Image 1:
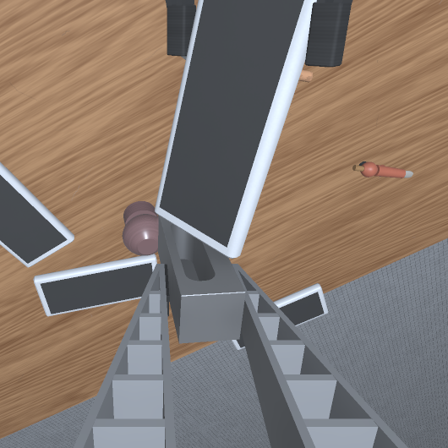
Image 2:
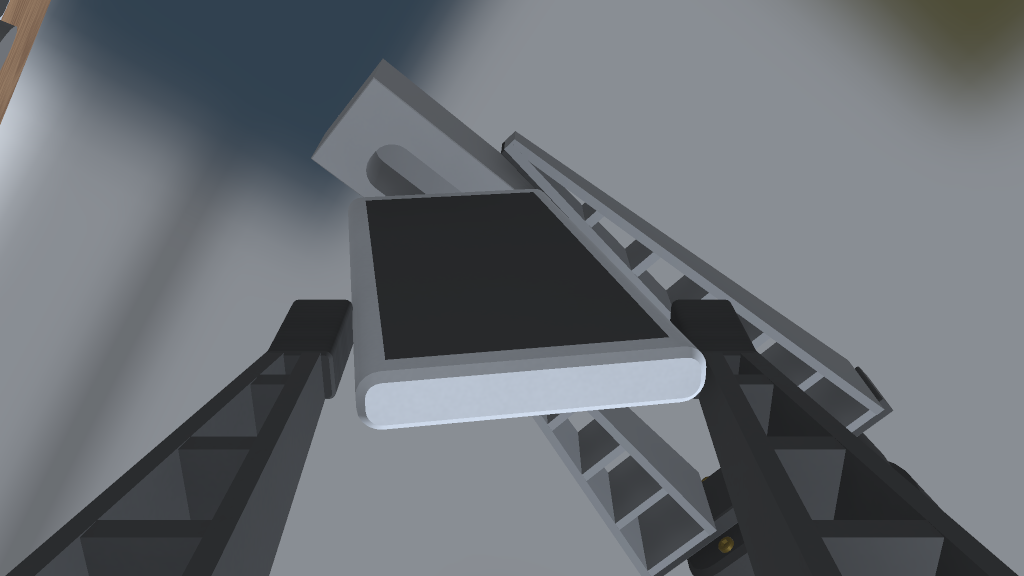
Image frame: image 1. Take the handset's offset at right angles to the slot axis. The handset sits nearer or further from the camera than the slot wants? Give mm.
Further, 5 mm.
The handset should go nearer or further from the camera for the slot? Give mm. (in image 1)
Nearer, 5 mm.
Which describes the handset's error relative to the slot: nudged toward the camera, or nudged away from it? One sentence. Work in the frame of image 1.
It's nudged away from the camera.
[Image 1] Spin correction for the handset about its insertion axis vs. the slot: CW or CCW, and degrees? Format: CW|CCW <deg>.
CW 40
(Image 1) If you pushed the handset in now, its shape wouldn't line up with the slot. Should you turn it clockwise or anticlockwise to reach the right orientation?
Turn it clockwise.
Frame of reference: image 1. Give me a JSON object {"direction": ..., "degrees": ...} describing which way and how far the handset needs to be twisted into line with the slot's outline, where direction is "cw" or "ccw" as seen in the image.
{"direction": "cw", "degrees": 40}
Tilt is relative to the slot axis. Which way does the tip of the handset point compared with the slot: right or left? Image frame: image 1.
Left
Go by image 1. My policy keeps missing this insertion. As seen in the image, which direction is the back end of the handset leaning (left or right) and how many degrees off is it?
Right, 10 degrees
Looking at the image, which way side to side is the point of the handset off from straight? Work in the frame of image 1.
Left
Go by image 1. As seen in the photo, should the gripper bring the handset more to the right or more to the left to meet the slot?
It should bring it more to the left.
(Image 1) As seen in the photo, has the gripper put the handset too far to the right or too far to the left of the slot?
It has put it too far to the right.
